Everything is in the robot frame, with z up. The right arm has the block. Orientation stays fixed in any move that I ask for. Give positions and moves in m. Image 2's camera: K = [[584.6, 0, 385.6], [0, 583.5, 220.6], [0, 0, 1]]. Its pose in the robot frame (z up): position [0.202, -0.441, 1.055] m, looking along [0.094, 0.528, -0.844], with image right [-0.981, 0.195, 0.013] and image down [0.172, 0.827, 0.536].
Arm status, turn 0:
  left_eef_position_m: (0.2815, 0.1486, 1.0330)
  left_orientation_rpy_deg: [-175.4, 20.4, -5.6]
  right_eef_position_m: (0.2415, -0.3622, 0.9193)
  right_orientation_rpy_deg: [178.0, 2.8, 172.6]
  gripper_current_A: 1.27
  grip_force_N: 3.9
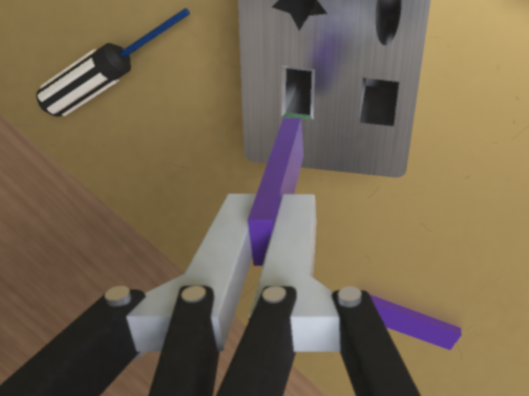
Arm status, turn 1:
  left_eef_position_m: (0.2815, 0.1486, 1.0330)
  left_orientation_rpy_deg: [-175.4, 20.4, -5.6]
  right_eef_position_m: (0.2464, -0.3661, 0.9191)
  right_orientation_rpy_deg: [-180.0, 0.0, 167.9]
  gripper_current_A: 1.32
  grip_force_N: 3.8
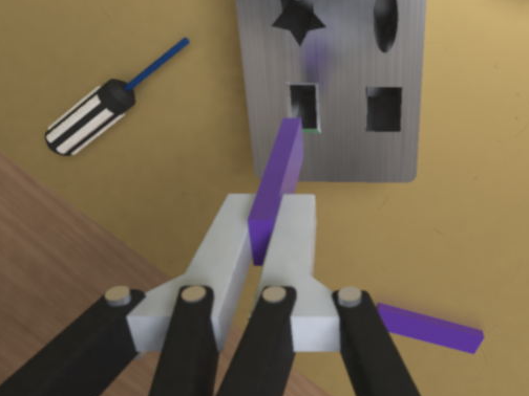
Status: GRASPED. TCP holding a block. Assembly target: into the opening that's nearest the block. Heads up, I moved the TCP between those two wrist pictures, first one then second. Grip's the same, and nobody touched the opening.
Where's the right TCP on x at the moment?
0.2464 m

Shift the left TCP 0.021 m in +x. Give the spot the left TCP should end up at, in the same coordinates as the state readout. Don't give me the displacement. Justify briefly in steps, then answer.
Now at (0.2815, 0.1486, 1.0330)
Move by (0.0210, 0.0000, 0.0000)
x: 0.2815 + 0.0210 = 0.3025
y: 0.1486 + 0.0000 = 0.1486
z: 1.0330 + 0.0000 = 1.0330
Final answer: (0.3025, 0.1486, 1.0330)
